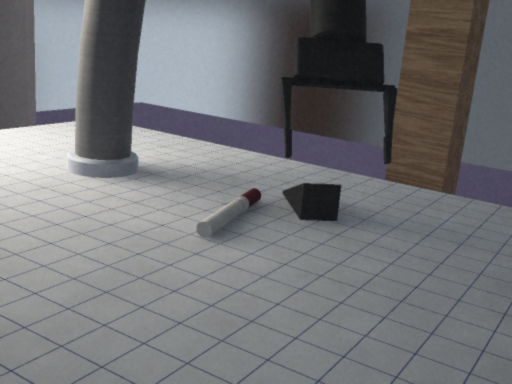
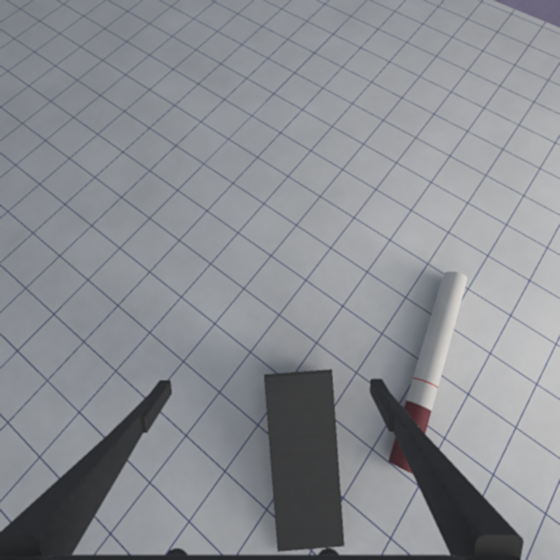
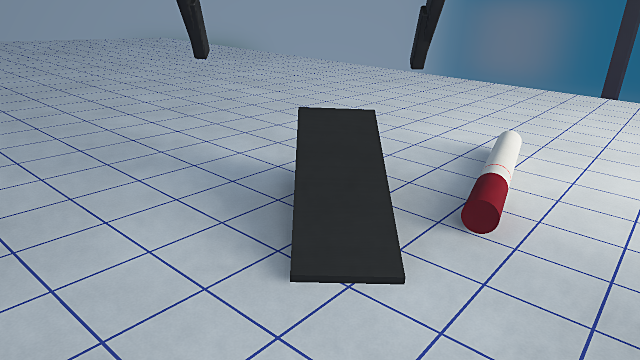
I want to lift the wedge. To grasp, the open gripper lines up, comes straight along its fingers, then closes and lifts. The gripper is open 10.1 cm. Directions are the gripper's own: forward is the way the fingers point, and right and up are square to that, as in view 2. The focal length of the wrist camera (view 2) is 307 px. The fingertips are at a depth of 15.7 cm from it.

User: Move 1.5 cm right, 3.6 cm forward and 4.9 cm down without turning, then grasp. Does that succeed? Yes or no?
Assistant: Yes

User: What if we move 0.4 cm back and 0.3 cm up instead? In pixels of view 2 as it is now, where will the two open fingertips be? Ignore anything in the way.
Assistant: [168, 387] and [372, 385]

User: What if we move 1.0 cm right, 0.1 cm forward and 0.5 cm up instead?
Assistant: [190, 377] and [388, 376]

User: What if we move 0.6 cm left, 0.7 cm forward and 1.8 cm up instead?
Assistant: [162, 349] and [356, 348]
